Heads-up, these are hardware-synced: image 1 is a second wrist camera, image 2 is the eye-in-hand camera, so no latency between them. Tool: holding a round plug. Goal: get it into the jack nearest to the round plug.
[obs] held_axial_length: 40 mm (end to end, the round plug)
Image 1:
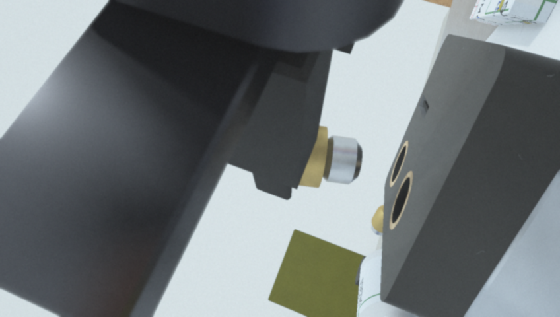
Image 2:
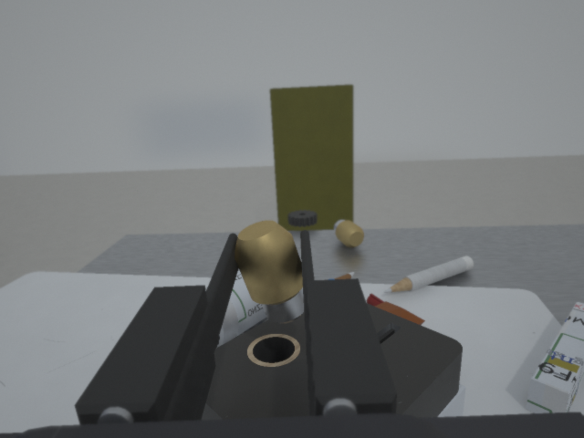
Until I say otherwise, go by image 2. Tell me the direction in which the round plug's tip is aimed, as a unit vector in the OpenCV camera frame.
[0.30, 0.88, 0.37]

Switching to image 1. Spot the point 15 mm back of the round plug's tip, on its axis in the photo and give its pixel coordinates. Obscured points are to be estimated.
(319, 157)

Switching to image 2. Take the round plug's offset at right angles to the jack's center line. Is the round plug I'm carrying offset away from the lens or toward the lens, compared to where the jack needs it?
It's offset toward the lens.

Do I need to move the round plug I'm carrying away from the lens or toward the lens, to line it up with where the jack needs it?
I need to move it away from the lens.

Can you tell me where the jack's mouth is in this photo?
(273, 349)

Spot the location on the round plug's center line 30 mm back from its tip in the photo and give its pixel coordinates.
(265, 251)

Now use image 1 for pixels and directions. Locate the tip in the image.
(358, 162)

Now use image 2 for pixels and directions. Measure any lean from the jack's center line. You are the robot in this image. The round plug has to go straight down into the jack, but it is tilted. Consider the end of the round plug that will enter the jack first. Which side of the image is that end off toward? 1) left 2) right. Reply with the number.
2

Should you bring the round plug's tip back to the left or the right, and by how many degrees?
The left, 15°

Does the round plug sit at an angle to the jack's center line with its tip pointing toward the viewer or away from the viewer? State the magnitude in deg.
away, 4 degrees

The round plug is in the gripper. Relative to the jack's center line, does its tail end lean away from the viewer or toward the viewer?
toward

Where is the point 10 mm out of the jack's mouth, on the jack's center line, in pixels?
(272, 329)

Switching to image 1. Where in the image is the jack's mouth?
(400, 200)

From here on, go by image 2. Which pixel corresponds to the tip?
(288, 313)

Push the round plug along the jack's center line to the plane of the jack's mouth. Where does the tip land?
(291, 353)

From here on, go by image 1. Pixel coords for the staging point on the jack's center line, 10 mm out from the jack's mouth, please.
(375, 190)

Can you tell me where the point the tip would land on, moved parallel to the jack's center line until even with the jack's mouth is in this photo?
(408, 179)
